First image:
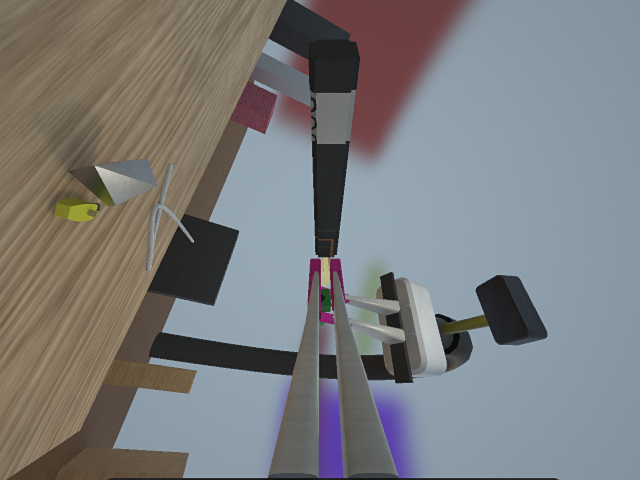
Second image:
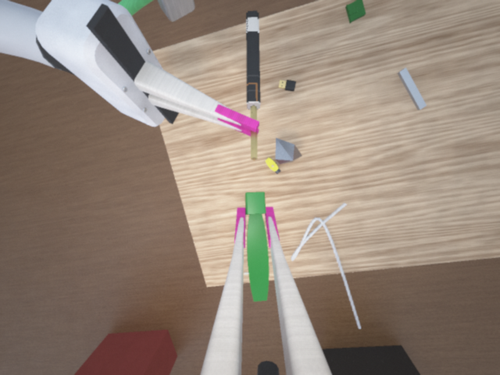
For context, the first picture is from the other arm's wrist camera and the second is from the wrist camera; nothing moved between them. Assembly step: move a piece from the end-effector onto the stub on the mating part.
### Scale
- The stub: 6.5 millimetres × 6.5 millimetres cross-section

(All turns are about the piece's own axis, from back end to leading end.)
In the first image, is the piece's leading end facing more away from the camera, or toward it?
toward

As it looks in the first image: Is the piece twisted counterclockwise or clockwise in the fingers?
counterclockwise

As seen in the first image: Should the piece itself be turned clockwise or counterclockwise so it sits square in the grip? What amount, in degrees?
clockwise, 5 degrees

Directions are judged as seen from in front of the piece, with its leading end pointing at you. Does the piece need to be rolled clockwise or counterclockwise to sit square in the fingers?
clockwise

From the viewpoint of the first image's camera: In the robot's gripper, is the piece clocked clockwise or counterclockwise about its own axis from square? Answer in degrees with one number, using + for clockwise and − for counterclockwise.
-5
